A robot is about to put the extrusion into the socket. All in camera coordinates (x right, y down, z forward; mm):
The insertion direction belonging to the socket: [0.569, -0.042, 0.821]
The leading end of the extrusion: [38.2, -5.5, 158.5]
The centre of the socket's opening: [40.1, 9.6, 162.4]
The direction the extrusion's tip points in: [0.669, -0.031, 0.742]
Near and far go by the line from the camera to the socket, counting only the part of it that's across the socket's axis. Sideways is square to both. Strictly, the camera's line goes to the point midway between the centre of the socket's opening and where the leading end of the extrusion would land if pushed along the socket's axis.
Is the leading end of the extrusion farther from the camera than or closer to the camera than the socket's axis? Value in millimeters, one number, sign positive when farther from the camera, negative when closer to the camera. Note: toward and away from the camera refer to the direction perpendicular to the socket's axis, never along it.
-3

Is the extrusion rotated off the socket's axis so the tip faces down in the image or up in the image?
Down

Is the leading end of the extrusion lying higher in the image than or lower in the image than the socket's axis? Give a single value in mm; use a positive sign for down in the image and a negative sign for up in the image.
-15

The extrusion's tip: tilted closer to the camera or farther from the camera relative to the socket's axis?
Closer
